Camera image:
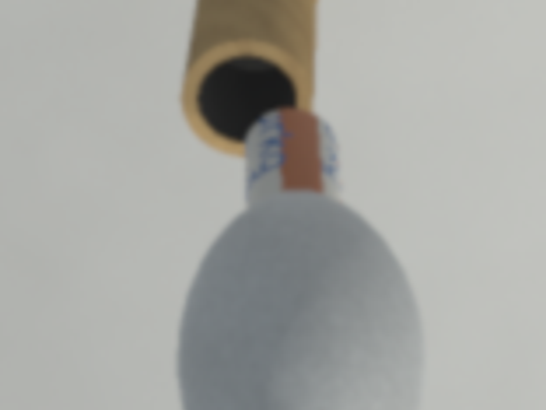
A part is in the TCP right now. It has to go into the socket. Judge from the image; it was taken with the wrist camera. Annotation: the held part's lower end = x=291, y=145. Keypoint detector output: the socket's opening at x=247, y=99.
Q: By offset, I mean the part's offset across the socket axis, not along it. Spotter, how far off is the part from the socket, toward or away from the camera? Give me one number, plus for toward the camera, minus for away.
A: -0.7 mm

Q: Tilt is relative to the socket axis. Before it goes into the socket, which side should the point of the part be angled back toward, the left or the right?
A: It should be angled back toward the right.

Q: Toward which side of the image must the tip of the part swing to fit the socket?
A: Right

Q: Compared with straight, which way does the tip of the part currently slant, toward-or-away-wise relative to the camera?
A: Toward the camera

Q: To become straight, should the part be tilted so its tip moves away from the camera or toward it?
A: It should be tilted so its tip moves away from the camera.

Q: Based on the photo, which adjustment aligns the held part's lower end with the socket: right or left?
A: Left

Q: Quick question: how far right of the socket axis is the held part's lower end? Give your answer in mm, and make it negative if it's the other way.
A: 4.3
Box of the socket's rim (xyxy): [197, 55, 297, 143]
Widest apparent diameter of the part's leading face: 87 px
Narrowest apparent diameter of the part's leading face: 73 px
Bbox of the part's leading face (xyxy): [247, 108, 334, 181]
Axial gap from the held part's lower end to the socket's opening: 5.9 mm
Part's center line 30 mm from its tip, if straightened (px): x=278, y=369
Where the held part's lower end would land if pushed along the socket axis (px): x=293, y=110
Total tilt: 4.8°
